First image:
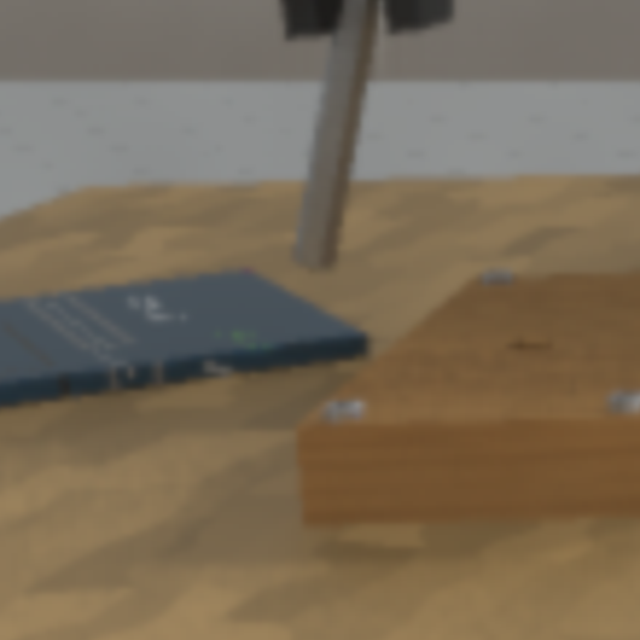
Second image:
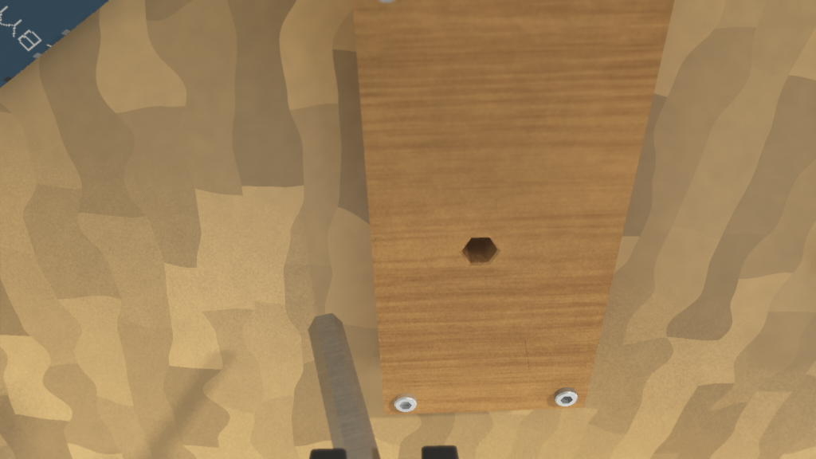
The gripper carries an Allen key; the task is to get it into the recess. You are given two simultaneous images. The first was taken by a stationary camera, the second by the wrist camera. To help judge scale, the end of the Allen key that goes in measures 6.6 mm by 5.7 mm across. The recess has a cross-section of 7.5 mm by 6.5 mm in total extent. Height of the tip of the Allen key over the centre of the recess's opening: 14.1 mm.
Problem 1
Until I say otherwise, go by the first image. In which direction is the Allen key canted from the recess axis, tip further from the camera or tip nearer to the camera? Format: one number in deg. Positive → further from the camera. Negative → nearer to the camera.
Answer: 3
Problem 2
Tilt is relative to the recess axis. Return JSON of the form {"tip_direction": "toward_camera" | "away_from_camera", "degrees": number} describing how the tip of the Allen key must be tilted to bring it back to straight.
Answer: {"tip_direction": "toward_camera", "degrees": 3}
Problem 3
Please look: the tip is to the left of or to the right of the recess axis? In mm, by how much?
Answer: left, 31.5 mm
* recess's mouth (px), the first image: [530, 344]
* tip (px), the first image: [313, 266]
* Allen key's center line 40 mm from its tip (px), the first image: [358, 6]
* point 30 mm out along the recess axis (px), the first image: [516, 147]
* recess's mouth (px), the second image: [480, 251]
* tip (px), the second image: [324, 324]
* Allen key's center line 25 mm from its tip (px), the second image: [350, 430]
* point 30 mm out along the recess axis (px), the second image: [501, 362]
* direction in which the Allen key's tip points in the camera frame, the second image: [-0.27, -0.55, 0.79]
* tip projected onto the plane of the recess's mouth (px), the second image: [331, 276]
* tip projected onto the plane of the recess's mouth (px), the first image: [320, 358]
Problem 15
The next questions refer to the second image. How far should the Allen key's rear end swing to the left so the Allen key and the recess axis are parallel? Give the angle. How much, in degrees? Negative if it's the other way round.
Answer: 15
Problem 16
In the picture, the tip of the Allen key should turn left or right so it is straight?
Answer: right
